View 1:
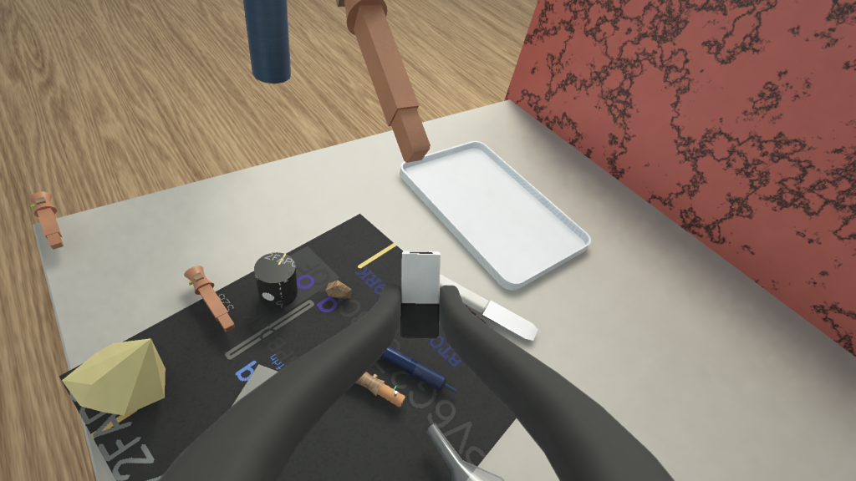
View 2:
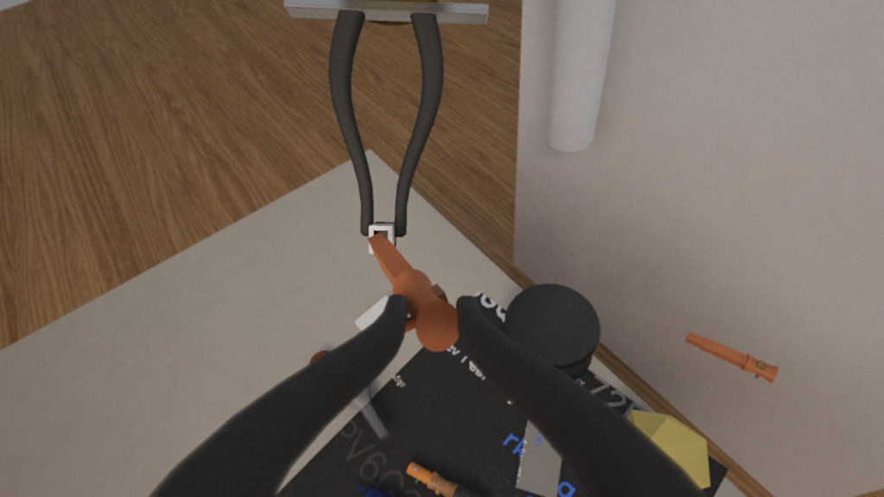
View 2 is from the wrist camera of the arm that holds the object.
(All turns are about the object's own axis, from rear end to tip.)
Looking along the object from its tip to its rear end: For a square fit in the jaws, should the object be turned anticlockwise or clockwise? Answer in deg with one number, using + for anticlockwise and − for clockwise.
20
